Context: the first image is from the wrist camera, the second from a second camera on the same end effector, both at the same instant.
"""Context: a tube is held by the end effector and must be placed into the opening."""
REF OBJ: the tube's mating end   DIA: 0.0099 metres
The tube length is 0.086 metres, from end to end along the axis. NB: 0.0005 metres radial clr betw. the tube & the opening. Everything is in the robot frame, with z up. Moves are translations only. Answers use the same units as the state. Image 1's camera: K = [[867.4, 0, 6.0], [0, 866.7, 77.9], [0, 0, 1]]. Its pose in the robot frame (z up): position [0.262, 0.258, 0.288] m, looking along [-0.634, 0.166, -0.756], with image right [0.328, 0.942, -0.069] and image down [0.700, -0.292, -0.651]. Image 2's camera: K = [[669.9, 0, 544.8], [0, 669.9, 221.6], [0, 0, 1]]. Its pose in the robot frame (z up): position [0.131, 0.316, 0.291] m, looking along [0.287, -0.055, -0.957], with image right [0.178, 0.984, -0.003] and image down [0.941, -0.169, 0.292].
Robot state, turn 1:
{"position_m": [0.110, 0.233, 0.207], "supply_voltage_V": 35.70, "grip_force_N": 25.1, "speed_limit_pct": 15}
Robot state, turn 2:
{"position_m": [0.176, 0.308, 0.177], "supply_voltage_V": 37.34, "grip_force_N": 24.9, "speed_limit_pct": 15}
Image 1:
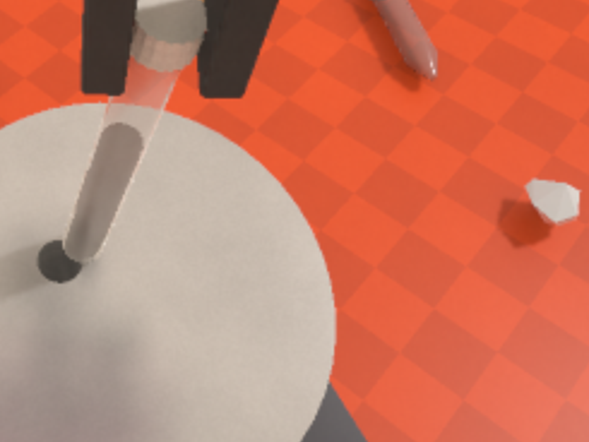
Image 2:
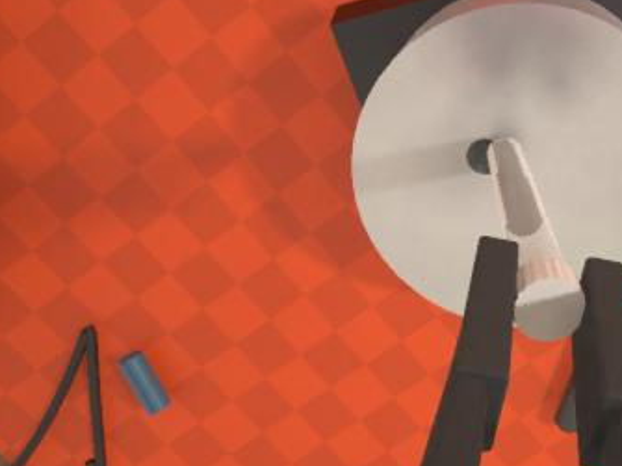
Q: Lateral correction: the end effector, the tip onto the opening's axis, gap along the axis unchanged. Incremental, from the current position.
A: [0.001, -0.006, 0.000]
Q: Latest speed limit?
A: 15%
